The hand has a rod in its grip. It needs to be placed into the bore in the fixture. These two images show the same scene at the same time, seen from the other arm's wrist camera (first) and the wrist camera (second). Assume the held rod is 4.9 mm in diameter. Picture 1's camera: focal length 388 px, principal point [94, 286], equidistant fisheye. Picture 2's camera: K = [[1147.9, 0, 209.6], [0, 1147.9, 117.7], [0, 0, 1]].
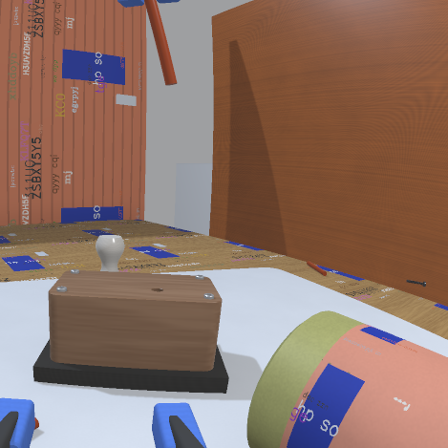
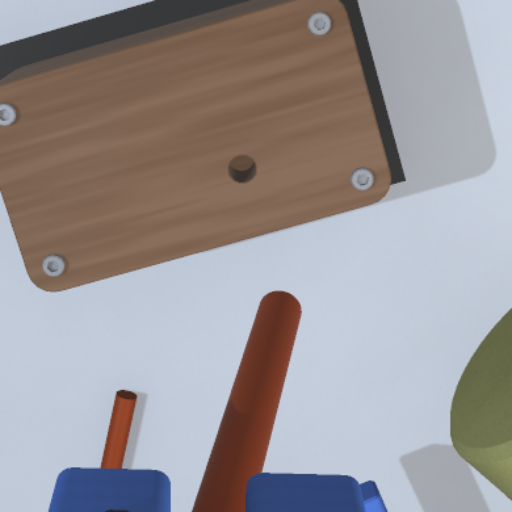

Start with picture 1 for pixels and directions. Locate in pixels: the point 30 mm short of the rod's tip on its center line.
[154, 17]

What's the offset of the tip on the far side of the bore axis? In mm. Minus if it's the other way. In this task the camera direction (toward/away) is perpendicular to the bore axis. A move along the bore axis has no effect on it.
1.3

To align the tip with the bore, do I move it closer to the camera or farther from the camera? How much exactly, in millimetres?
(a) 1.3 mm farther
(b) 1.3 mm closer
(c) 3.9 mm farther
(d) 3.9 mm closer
b

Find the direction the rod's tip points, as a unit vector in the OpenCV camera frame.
[0.22, 0.91, 0.34]

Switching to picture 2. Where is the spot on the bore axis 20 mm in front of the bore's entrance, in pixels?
[244, 193]

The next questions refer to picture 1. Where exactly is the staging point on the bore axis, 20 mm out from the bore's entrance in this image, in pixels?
[159, 243]

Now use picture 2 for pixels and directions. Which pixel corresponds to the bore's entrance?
[242, 169]

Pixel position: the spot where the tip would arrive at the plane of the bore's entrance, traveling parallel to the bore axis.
[257, 158]

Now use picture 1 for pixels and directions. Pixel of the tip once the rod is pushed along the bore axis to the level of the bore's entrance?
[164, 289]

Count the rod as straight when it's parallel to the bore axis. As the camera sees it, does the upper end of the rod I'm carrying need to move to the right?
Yes

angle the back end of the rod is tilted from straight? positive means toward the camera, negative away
+6°

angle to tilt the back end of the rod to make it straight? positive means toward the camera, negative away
-6°

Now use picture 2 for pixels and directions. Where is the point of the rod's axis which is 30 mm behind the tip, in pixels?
[234, 468]

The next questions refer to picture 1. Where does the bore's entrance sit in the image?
[157, 289]

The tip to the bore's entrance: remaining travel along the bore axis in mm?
85.9 mm

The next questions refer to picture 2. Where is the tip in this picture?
[280, 310]

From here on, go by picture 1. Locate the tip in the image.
[171, 84]

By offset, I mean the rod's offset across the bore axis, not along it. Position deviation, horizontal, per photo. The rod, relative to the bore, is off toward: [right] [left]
Right

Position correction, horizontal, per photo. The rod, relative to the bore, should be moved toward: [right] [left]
Left

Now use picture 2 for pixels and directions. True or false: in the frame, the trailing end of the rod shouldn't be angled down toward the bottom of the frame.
True

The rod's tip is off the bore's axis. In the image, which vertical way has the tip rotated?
Up
